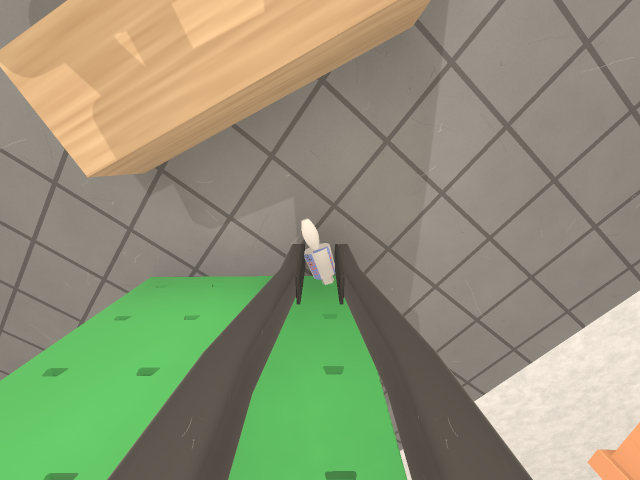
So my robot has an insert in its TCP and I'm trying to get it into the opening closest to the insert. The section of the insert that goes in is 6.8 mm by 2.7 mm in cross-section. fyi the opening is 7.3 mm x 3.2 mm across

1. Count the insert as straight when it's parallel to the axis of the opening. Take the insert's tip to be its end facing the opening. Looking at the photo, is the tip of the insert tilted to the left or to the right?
To the right.

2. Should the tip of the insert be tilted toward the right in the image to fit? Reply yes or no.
no
